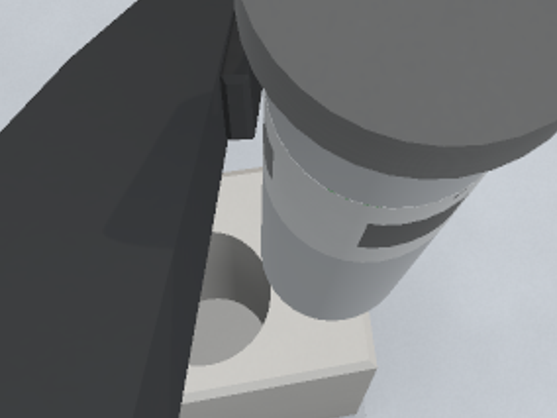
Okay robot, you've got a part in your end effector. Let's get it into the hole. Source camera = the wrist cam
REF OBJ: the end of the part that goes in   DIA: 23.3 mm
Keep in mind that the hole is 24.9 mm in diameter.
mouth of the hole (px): (203, 297)
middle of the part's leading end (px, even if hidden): (334, 245)
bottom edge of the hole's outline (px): (196, 365)
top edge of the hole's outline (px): (211, 231)
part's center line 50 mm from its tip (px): (357, 181)
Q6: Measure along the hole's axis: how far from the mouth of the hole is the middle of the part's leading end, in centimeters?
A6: Unclear from nearly end-on: about 3.3 to 5.9 cm. A side view would help.
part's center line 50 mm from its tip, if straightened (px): (354, 140)
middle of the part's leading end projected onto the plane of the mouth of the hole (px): (322, 304)
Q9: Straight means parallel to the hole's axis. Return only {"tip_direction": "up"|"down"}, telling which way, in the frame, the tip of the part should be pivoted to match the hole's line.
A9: {"tip_direction": "down"}
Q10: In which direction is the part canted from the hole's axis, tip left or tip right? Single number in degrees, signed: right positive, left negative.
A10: -1
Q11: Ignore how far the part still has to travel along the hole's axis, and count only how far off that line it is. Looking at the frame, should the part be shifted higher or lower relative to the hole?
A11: Higher
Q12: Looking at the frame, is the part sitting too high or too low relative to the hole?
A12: Too low
